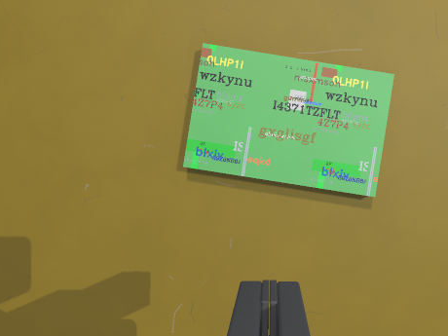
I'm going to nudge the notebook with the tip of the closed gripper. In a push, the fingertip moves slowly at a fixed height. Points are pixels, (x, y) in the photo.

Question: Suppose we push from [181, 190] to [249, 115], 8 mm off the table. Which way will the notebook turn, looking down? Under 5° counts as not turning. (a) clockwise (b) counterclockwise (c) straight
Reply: a
